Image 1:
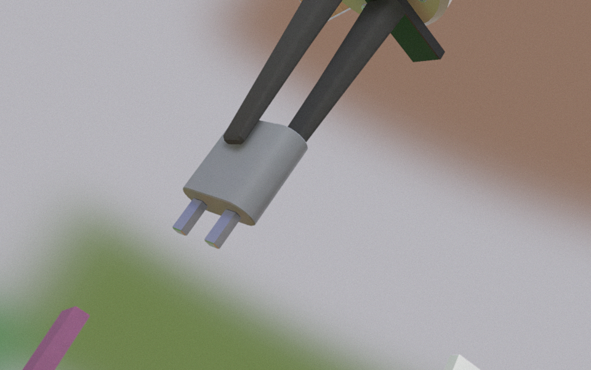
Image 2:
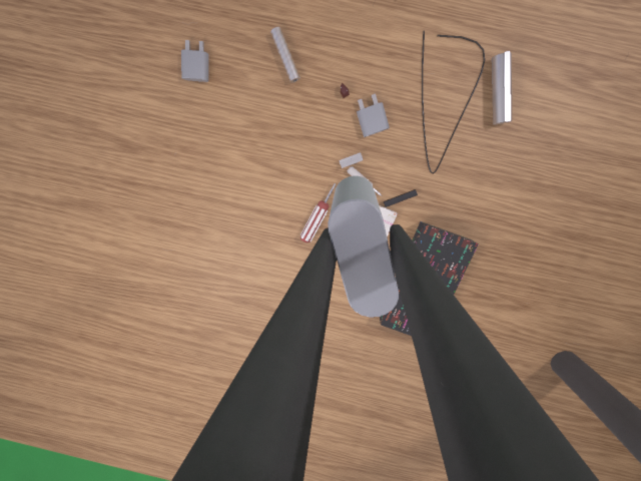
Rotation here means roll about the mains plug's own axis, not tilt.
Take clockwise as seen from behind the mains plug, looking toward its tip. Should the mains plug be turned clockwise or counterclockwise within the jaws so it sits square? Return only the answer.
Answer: Clockwise
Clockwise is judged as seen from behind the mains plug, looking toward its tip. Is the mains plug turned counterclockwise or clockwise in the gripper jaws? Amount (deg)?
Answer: Counterclockwise, 10 degrees
